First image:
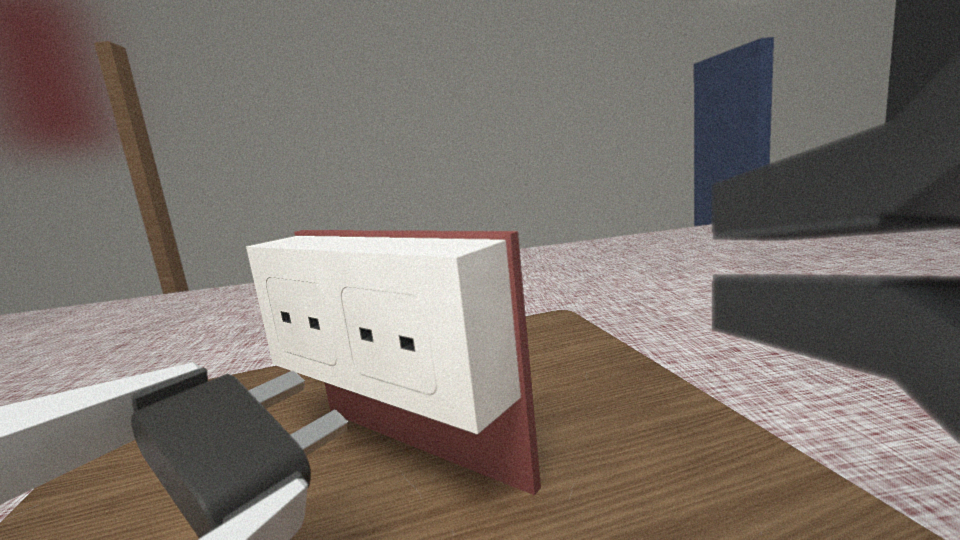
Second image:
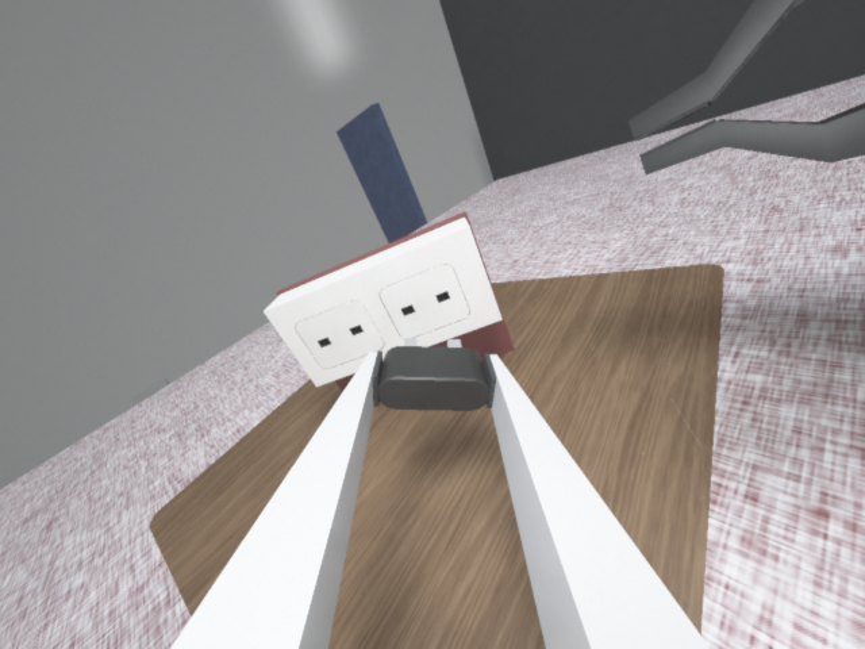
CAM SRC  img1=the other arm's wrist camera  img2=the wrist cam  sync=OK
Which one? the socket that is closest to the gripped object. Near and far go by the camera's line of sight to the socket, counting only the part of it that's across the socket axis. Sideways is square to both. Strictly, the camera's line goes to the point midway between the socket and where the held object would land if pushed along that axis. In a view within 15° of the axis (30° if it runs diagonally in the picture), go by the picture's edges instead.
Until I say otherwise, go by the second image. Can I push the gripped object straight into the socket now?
No. Turn the gripped object 25° counterclockwise, as seen from its tail end. Shift the gripped object 0.0035 m left and 0.0082 m toward the camera. Then slide it straight in.
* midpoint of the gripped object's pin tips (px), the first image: [320, 398]
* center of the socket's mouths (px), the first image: [385, 338]
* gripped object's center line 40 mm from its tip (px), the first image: [183, 471]
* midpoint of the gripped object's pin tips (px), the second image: [432, 341]
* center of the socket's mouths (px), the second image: [425, 303]
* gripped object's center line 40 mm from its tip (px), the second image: [433, 390]
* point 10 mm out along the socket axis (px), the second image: [425, 311]
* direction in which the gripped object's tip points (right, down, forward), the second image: [-0.02, -0.46, 0.89]
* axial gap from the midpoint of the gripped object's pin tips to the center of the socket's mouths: 0.0298 m
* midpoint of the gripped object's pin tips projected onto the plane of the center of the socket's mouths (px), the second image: [431, 316]
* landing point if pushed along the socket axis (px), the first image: [389, 361]
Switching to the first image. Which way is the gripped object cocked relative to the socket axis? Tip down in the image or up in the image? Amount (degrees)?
0°
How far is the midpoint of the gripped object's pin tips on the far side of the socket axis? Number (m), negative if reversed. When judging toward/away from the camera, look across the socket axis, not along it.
0.0038
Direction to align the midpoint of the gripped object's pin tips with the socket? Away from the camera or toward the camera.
toward
